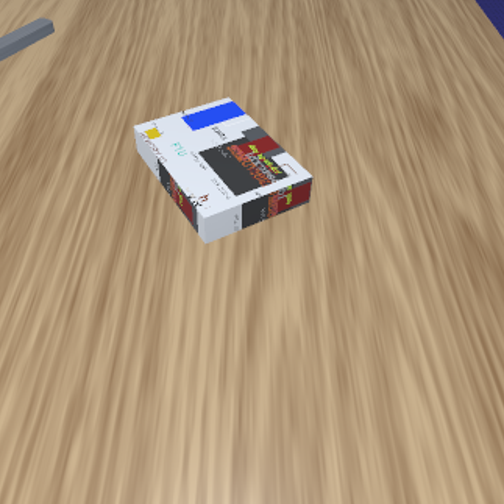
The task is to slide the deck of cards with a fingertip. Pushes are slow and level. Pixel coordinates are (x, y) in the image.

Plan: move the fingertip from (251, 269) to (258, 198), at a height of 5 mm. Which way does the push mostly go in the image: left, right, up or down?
up

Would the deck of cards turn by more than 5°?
Yes
